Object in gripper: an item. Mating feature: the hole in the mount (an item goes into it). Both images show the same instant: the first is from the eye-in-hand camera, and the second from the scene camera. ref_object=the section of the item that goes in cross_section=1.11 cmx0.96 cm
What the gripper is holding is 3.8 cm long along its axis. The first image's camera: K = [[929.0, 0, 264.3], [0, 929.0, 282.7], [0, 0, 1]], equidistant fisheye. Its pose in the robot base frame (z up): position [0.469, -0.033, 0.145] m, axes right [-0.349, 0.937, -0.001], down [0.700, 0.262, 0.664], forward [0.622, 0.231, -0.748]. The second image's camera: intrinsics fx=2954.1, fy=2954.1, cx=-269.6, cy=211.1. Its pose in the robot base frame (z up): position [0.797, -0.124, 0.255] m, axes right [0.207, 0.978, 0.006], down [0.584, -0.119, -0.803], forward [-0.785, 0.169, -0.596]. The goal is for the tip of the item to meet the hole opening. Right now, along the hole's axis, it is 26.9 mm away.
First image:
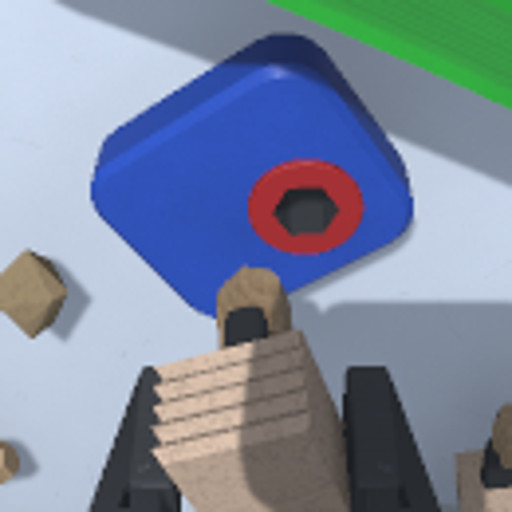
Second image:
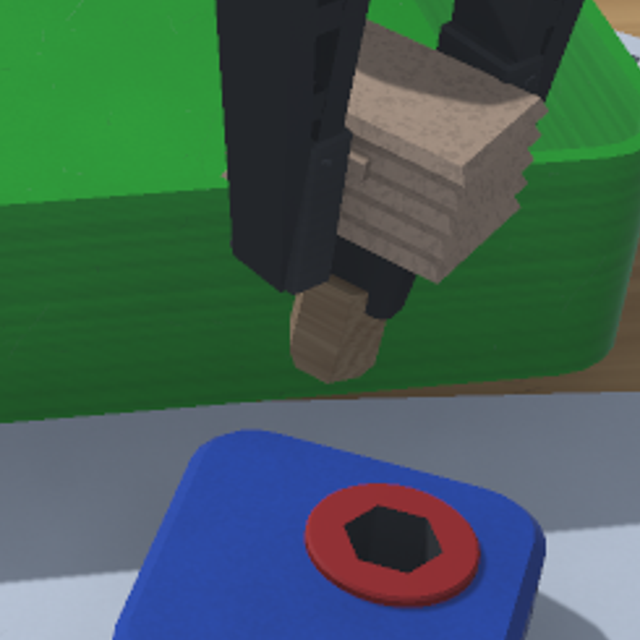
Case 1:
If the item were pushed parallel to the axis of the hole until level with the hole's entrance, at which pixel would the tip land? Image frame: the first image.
(254, 181)
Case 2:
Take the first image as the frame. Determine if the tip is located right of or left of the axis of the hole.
Left
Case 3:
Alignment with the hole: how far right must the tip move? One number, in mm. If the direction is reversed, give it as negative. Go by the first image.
8.9
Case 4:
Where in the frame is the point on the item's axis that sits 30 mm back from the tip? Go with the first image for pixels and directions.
(263, 447)
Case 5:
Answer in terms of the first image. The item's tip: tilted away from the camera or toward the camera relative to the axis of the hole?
Toward
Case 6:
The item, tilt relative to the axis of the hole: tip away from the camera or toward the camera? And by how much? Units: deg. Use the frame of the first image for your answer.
Toward, 2.5°
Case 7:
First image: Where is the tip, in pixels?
(252, 285)
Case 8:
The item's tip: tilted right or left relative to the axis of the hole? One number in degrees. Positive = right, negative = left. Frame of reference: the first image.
-3.1
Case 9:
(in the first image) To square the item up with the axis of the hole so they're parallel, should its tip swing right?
Yes
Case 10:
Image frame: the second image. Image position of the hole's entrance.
(393, 538)
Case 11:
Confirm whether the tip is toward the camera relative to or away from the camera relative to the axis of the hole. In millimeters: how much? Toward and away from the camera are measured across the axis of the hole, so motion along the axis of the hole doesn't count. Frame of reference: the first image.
Toward, 6.8 mm
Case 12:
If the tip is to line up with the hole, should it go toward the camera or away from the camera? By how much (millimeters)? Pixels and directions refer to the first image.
Away, 6.8 mm
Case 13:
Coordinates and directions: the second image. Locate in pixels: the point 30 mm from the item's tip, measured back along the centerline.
(381, 147)
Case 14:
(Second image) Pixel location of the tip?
(327, 360)
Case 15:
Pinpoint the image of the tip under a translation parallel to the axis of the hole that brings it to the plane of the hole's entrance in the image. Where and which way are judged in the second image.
(298, 534)
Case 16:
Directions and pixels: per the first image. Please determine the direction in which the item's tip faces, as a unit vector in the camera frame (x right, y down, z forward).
[-0.05, -0.69, 0.72]
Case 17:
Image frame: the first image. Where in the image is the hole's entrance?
(305, 211)
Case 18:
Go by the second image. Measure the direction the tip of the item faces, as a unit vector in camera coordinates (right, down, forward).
[-0.07, 0.80, 0.60]
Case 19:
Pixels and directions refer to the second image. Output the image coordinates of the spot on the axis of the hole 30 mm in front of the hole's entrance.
(430, 343)
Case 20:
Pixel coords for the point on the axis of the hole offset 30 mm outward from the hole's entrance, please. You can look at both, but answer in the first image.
(312, 330)
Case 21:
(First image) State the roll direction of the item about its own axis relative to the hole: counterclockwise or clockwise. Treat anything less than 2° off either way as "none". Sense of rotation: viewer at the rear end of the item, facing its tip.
Clockwise
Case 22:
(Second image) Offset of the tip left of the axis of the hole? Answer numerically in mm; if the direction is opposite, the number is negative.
10.9
